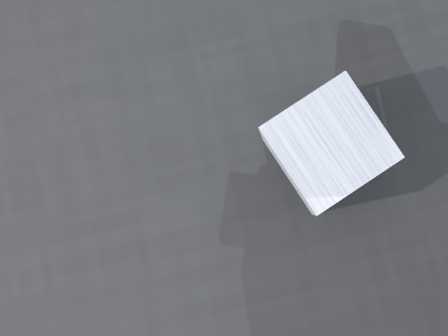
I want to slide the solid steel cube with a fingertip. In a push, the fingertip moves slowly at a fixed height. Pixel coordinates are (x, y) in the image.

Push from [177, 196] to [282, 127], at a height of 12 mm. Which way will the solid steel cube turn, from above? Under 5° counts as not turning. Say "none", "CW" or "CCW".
CW
